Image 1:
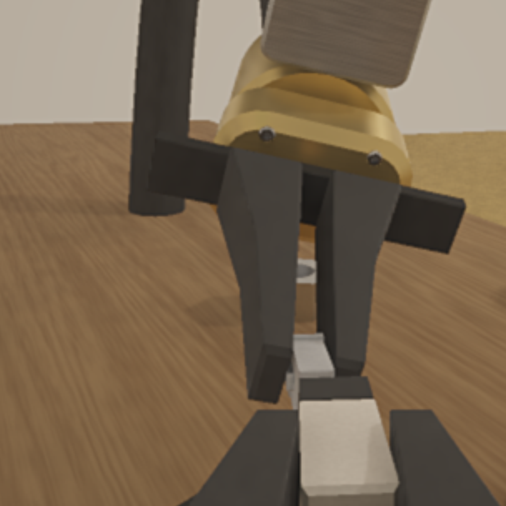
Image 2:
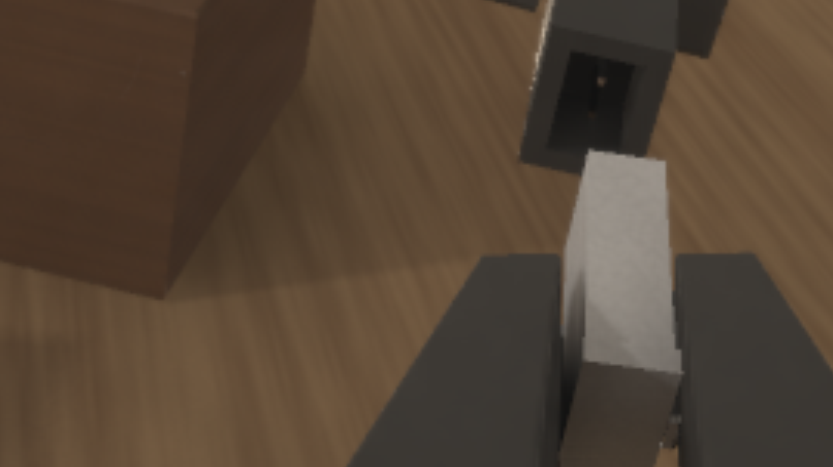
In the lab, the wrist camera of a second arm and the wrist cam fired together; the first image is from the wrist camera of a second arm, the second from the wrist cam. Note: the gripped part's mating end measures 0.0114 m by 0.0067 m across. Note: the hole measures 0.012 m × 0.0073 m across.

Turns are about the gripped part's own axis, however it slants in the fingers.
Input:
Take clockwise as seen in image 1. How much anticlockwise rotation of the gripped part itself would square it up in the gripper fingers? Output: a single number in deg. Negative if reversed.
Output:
-11.3
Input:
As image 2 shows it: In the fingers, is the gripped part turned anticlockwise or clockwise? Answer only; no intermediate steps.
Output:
clockwise
